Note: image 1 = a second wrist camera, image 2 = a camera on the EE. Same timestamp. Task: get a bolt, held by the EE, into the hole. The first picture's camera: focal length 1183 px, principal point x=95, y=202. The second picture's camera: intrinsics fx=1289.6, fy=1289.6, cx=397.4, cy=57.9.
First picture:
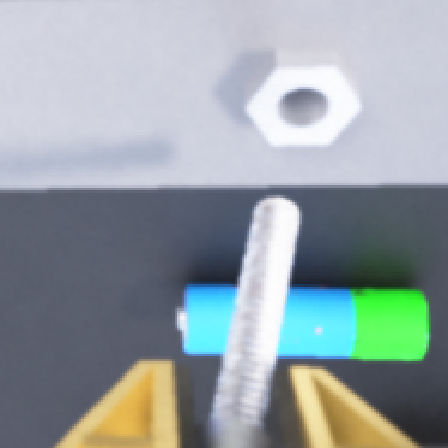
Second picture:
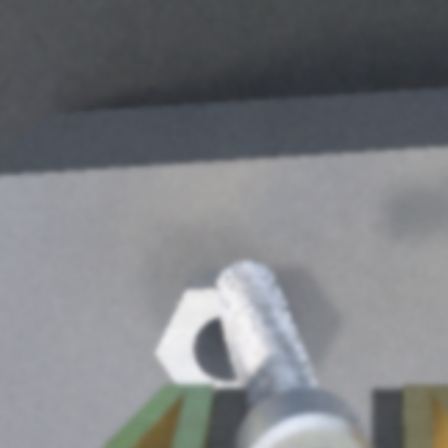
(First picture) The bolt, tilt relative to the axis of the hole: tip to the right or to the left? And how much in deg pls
11.0 degrees right
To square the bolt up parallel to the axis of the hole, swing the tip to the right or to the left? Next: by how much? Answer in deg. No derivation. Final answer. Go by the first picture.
11.0 degrees left
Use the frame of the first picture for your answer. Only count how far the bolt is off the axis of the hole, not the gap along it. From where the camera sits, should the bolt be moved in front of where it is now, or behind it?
in front
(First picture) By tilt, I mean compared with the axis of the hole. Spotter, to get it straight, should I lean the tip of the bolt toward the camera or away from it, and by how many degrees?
Toward the camera, 2.3°
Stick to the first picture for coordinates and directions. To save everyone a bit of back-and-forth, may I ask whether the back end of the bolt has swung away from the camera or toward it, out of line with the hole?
Toward
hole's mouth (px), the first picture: x=303, y=107
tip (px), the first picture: x=277, y=212
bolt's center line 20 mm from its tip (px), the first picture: x=255, y=327
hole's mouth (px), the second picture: x=227, y=348
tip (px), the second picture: x=245, y=289
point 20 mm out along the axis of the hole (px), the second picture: x=204, y=426
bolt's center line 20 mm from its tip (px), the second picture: x=270, y=362
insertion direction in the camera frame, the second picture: [-0.02, -0.13, 0.99]
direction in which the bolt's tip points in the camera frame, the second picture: [-0.22, -0.13, 0.97]
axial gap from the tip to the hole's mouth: 10 mm
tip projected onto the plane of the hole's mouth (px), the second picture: x=254, y=259
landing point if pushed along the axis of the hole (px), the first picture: x=272, y=159
